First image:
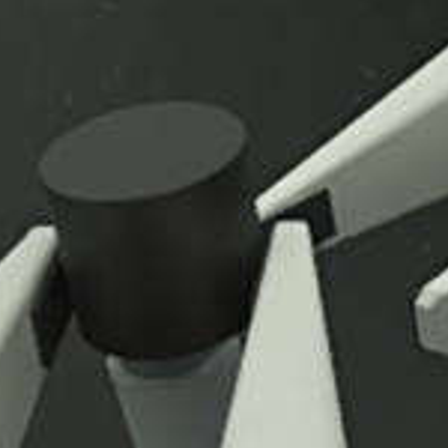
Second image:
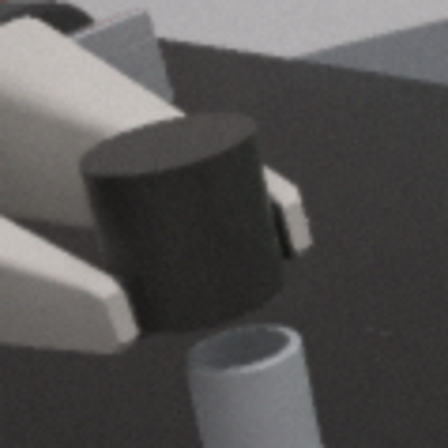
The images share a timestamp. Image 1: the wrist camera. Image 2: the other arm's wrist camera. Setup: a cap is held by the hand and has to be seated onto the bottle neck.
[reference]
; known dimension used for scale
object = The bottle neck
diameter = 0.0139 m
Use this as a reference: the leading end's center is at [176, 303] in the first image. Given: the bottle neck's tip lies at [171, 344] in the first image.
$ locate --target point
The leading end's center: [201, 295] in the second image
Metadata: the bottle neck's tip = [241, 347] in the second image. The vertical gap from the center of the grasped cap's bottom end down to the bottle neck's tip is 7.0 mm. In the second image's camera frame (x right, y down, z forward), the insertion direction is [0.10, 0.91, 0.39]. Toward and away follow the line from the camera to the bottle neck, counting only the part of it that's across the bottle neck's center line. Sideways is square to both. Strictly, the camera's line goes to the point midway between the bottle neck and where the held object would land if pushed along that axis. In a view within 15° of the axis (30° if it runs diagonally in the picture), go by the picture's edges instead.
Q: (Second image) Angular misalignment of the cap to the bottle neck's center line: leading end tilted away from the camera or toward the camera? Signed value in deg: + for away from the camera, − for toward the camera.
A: 3
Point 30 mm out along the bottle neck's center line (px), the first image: [100, 105]
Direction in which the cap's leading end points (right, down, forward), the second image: [0.11, 0.89, 0.45]
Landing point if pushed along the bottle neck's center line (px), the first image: [191, 355]
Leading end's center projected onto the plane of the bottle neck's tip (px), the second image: [213, 350]
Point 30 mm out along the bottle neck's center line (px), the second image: [194, 96]
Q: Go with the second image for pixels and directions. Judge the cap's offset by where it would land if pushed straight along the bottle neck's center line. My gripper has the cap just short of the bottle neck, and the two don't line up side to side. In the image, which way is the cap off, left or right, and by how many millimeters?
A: Left, 3.4 mm
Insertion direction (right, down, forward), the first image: [0.12, 0.87, 0.47]
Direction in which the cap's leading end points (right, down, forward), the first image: [0.07, 0.90, 0.44]
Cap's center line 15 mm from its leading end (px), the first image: [150, 179]
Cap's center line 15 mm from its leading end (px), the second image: [173, 173]
